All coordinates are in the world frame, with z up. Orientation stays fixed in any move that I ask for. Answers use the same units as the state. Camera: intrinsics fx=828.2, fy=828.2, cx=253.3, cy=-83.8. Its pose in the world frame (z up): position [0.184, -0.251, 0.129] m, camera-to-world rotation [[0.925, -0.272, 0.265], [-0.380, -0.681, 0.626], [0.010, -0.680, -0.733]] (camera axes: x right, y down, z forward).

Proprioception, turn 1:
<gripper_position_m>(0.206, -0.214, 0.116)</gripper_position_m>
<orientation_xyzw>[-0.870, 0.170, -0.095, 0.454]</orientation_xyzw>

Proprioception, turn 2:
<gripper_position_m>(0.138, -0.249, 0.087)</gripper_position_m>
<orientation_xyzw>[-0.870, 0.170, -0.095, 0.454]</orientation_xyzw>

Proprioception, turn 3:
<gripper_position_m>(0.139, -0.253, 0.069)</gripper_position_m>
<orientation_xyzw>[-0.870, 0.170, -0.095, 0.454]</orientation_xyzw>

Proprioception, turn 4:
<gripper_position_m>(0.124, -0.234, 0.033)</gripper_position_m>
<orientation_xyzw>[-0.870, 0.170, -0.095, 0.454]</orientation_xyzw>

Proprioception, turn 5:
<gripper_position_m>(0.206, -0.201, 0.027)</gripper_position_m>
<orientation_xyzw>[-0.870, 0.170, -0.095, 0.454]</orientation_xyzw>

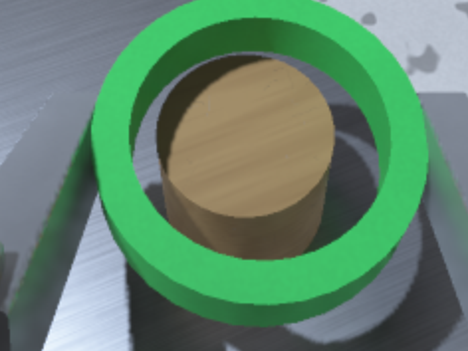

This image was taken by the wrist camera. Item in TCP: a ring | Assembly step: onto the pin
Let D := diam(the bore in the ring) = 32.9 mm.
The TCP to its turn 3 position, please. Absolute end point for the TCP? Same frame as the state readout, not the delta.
(0.139, -0.253, 0.069)

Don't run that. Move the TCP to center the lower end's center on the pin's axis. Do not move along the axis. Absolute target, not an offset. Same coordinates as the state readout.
(0.206, -0.196, 0.027)
